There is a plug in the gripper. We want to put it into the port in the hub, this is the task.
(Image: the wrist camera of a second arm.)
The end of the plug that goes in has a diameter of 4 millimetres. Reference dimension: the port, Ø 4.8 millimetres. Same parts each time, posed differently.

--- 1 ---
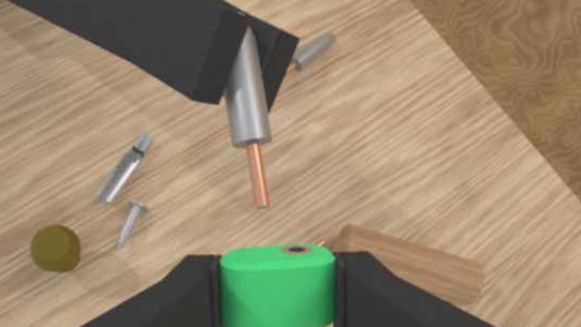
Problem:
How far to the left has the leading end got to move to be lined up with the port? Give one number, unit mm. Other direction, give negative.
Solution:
-9.0
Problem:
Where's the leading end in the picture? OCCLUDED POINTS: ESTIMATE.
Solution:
(263, 209)
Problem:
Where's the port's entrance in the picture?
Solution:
(296, 249)
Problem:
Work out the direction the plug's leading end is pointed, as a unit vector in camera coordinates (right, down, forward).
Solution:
[0.16, 0.98, -0.08]

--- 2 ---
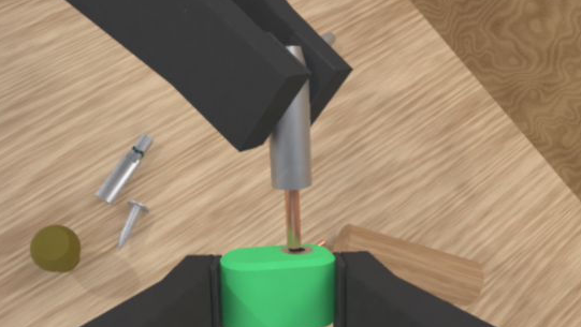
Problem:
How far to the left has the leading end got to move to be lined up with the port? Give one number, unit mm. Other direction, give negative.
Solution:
-0.7
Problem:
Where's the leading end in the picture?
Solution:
(294, 248)
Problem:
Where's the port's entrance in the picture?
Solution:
(296, 249)
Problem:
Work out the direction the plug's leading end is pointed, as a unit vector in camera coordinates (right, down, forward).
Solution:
[0.05, 0.96, 0.29]

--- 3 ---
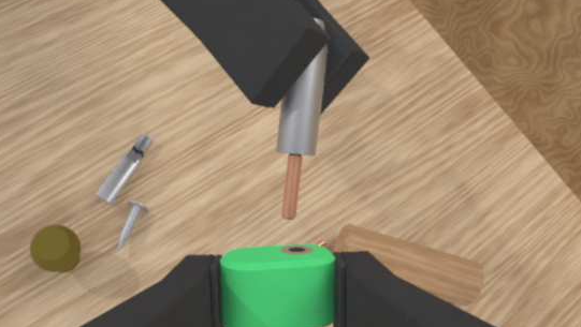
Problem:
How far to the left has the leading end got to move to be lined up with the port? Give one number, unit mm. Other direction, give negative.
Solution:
-2.3
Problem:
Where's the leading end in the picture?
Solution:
(288, 219)
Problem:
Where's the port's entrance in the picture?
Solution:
(296, 249)
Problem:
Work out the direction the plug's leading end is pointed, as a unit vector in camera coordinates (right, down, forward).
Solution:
[-0.11, 0.99, 0.09]

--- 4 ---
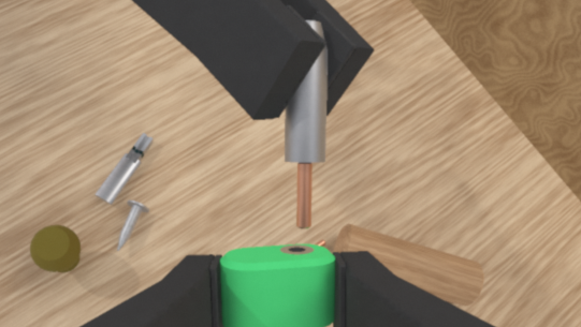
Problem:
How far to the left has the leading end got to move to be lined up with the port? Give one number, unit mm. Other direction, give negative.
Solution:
1.9
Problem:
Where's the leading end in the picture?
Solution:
(303, 228)
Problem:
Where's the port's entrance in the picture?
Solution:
(296, 249)
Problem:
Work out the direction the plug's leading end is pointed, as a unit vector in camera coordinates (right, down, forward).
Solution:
[-0.01, 0.99, 0.14]

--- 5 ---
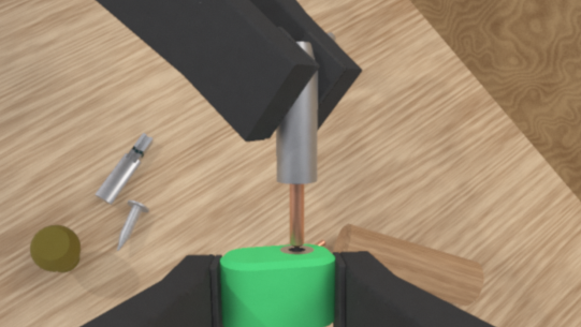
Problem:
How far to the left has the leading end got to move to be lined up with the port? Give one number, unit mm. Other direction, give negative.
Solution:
0.0
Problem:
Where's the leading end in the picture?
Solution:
(296, 245)
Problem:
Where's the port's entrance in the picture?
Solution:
(296, 249)
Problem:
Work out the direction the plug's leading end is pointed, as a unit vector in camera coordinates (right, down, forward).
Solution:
[0.01, 0.98, 0.20]

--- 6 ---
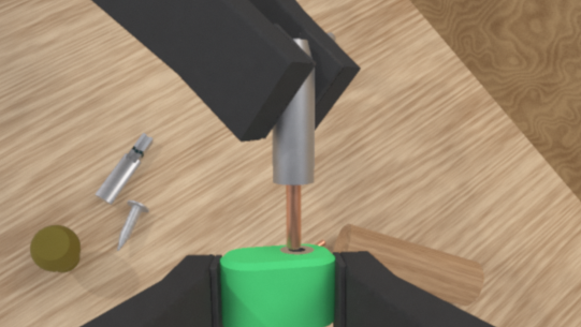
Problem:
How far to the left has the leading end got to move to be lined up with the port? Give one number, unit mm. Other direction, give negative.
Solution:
-0.9
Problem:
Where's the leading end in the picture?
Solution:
(293, 248)
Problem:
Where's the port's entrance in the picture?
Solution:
(296, 249)
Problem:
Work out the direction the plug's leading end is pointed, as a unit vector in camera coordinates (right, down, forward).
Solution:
[0.01, 0.98, 0.20]

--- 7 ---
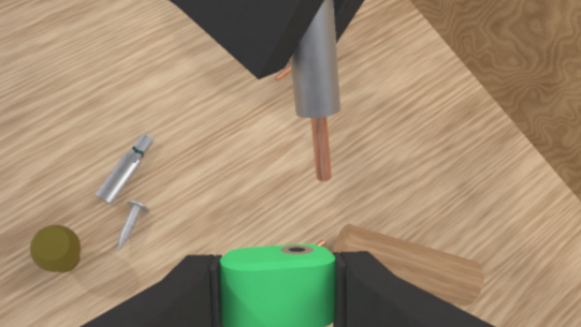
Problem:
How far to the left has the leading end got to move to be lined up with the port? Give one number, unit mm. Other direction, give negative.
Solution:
7.2
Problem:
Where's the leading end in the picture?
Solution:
(324, 179)
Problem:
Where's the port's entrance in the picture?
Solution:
(296, 249)
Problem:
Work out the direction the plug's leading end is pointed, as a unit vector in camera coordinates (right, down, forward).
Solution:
[0.12, 0.90, 0.42]

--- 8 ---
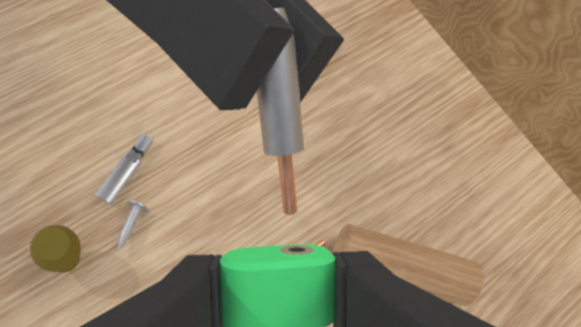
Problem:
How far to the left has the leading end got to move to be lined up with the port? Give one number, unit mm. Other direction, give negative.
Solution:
-1.7
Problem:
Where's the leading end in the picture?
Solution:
(290, 213)
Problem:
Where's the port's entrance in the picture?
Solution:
(296, 249)
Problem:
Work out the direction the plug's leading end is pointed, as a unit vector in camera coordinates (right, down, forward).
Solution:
[0.11, 0.94, 0.33]
